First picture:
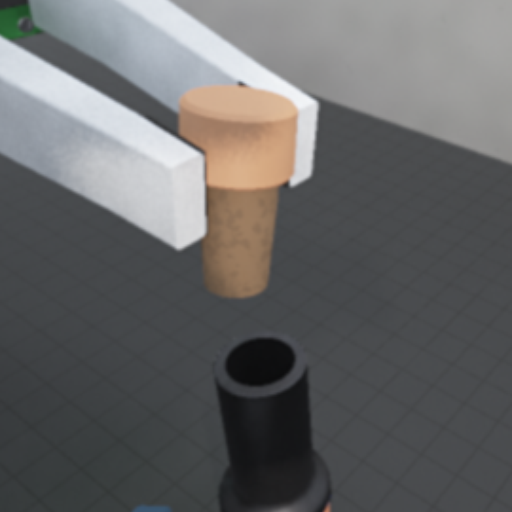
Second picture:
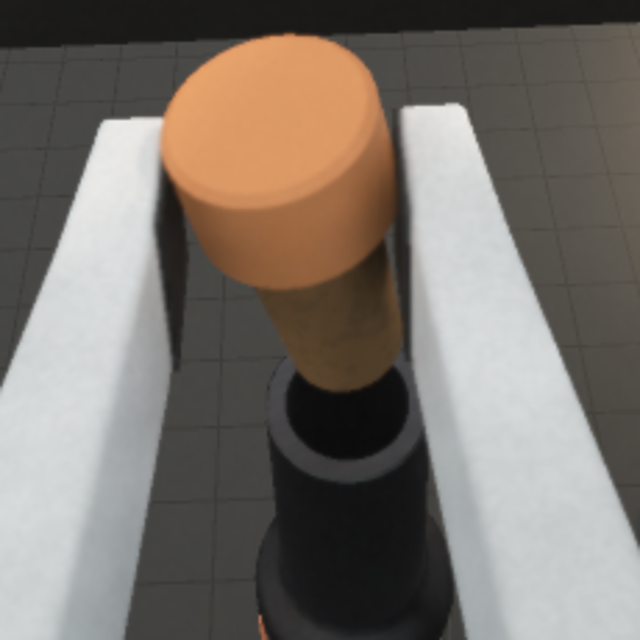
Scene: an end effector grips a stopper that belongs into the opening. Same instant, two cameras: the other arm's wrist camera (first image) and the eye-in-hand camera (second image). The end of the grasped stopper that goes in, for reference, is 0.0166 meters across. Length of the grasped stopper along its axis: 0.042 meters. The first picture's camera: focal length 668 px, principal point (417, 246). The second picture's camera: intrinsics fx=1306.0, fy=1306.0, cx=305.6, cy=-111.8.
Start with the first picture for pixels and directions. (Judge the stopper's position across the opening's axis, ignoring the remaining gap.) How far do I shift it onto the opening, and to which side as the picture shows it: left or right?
3.3 mm to the right
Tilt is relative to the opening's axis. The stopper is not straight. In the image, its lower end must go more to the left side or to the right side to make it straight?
right
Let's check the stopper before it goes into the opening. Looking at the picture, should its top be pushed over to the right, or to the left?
Left
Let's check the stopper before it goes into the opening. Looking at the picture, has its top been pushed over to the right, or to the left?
Right
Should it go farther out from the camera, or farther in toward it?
Farther in toward the camera, 3.8 mm.
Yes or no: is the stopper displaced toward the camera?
No
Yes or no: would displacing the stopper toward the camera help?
Yes
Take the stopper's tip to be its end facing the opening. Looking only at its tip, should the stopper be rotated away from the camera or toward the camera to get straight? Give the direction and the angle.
Away from the camera, 7°
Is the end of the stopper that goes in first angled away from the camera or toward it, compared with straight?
toward
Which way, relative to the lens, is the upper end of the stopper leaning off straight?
Away from the lens
